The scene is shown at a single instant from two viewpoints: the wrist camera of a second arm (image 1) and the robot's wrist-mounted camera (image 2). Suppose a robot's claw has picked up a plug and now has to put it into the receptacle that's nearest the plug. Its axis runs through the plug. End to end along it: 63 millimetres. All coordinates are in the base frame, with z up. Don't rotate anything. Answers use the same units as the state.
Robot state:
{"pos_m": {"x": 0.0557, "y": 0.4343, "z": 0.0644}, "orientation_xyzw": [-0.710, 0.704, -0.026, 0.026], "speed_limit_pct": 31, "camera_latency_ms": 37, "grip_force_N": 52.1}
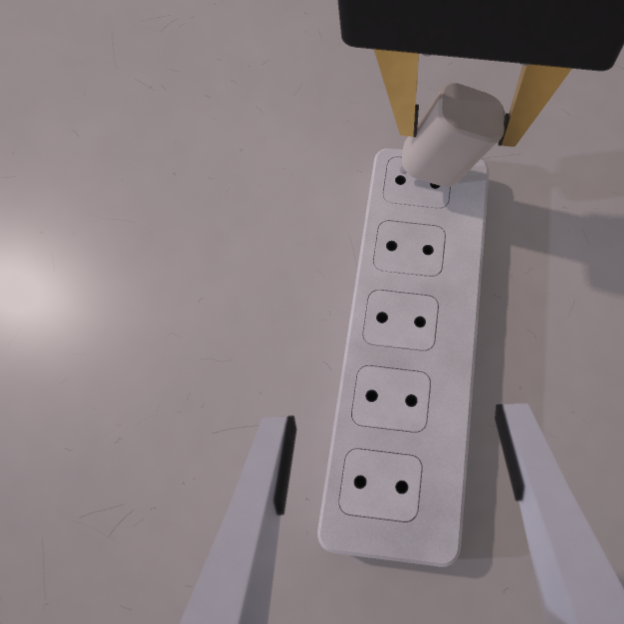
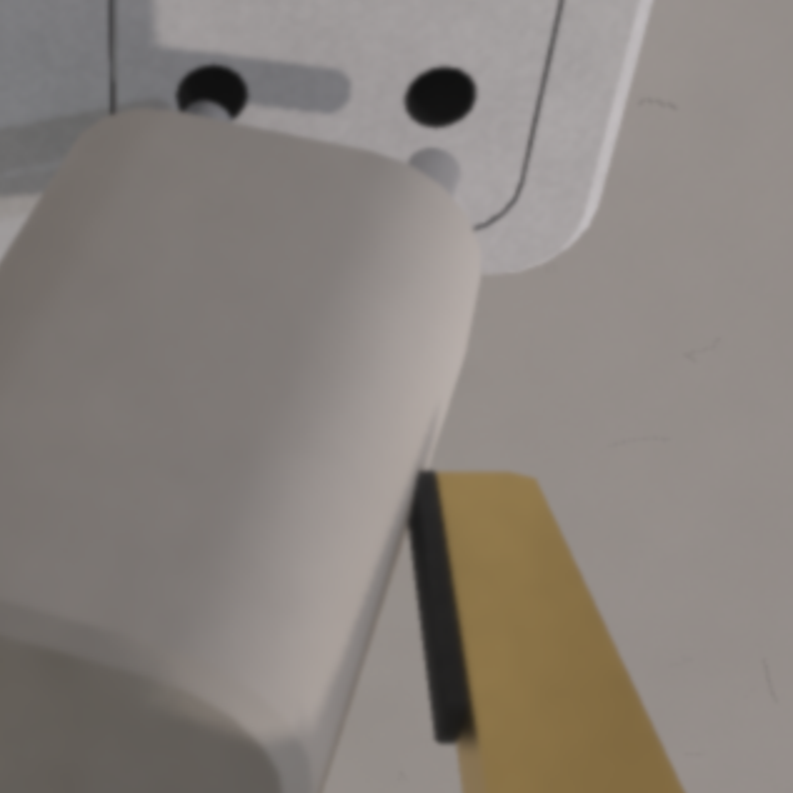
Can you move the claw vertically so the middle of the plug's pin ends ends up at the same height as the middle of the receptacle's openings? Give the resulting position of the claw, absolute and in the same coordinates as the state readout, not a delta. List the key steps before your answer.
Now at {"x": 0.0557, "y": 0.4343, "z": 0.0644}
Move by {"x": 0.0000, "y": 0.0000, "z": -0.0050}
x: 0.0557 + 0.0000 = 0.0557
y: 0.4343 + 0.0000 = 0.4343
z: 0.0644 - 0.0050 = 0.0594
Final answer: {"x": 0.0557, "y": 0.4343, "z": 0.0594}
